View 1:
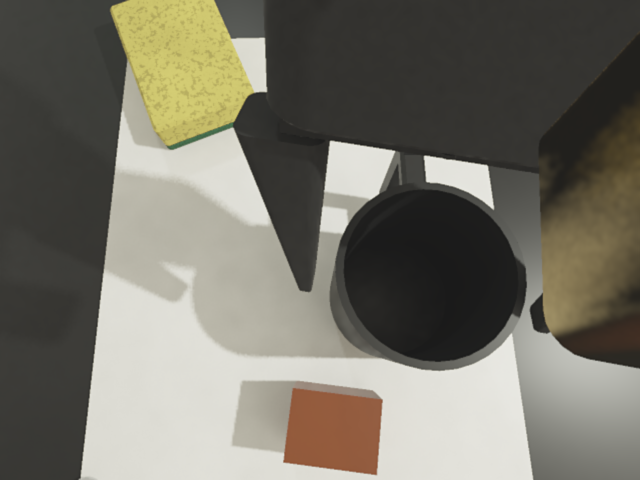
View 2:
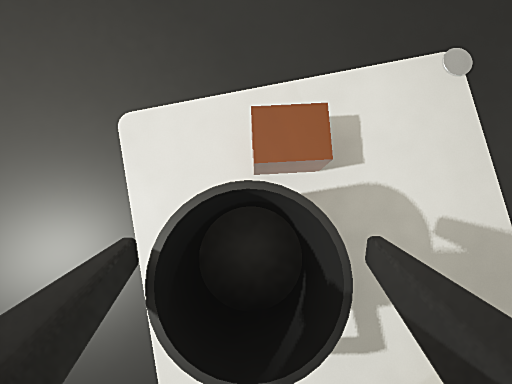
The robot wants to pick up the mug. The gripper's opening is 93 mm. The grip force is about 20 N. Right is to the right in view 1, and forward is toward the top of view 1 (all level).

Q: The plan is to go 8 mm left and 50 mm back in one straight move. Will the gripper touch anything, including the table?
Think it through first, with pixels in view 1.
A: Path of the gripper's tip: (421, 300) to (409, 429)
Height above the table: 96 mm to 96 mm
Nothing is in the way.
Answer: No.
